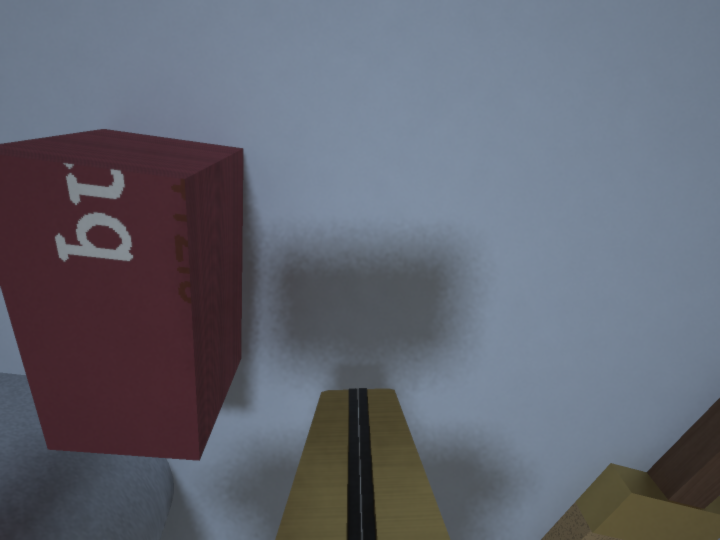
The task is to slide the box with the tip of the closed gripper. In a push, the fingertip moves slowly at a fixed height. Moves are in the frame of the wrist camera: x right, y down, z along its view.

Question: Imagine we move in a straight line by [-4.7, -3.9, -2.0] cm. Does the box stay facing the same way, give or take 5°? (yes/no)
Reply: no

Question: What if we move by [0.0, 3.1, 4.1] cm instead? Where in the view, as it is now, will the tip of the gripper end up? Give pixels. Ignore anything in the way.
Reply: [358, 444]
